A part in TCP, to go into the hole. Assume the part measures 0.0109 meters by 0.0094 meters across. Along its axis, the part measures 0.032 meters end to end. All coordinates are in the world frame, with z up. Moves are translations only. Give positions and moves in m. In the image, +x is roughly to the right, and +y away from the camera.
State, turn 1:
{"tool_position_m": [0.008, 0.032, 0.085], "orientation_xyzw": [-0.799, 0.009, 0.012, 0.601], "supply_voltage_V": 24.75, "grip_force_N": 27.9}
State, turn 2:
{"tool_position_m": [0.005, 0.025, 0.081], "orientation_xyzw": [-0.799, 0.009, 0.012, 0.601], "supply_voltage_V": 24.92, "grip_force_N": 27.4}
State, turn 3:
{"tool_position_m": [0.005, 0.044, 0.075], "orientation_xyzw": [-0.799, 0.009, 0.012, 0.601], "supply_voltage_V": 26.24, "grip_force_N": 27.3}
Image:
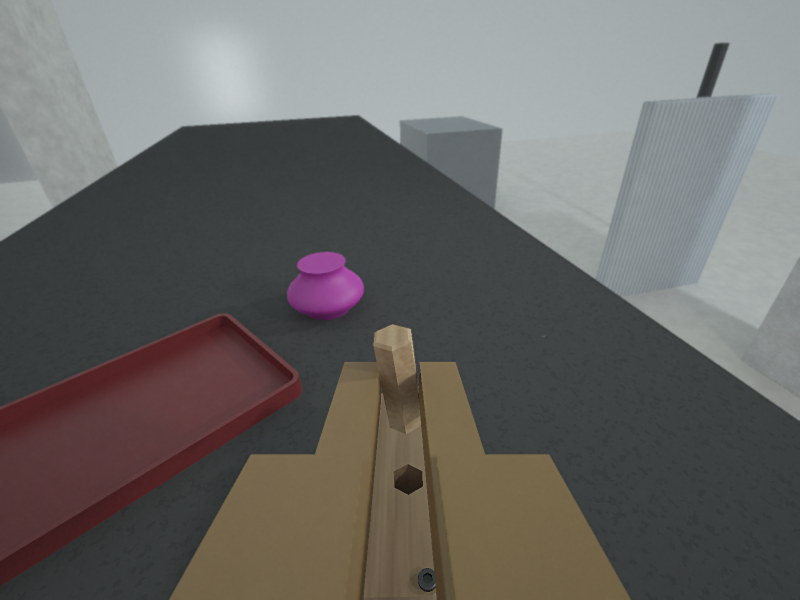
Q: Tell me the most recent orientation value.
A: [-0.799, 0.009, 0.012, 0.601]
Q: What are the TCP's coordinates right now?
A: [0.005, 0.044, 0.075]
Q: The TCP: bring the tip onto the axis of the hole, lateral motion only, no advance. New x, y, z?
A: [0.005, 0.044, 0.075]
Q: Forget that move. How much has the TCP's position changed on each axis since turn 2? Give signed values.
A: [0.000, 0.019, -0.006]
